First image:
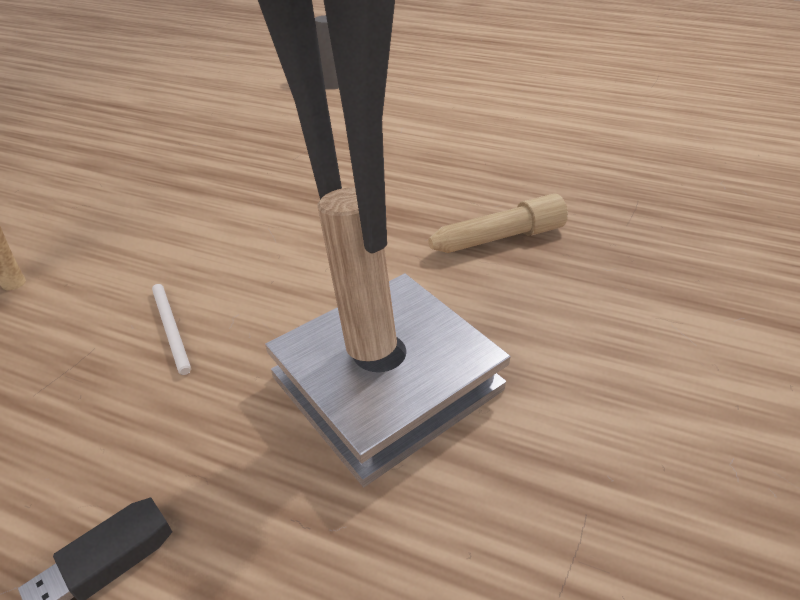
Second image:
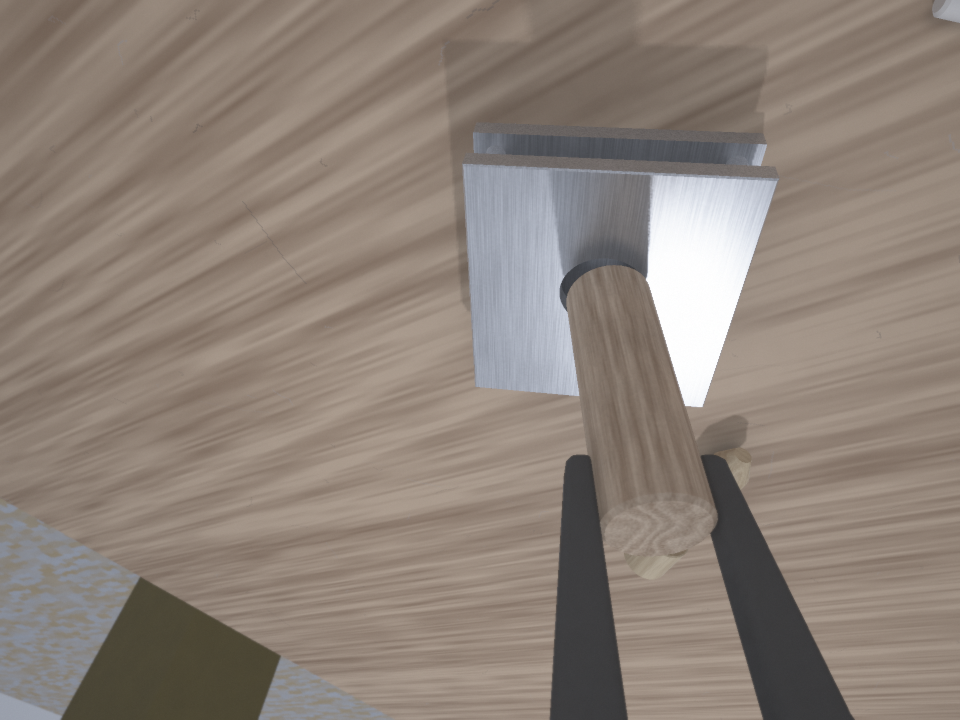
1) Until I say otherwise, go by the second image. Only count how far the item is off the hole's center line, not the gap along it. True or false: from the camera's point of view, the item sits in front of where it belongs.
True
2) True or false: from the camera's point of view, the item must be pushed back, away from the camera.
True
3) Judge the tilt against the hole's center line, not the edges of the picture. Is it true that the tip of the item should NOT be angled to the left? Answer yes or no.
yes
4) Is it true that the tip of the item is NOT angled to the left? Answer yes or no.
no
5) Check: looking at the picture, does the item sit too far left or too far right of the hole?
Too far right
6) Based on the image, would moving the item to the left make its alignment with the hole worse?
No
